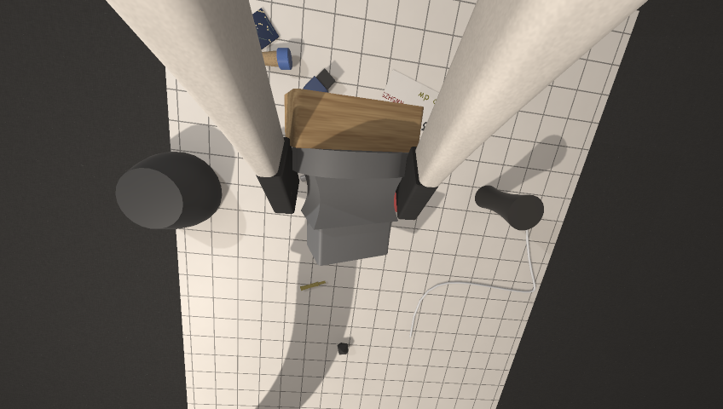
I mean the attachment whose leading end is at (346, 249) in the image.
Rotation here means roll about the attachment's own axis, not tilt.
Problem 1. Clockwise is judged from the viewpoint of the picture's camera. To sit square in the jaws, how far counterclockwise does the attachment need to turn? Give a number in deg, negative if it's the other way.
-21.8
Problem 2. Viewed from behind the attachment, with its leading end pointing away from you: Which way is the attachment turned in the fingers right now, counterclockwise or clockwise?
Counterclockwise
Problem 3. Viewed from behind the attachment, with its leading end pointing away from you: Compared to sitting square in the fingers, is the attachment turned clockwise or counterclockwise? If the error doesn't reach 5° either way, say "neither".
Counterclockwise
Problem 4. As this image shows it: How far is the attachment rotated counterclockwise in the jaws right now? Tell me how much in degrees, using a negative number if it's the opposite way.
21.8
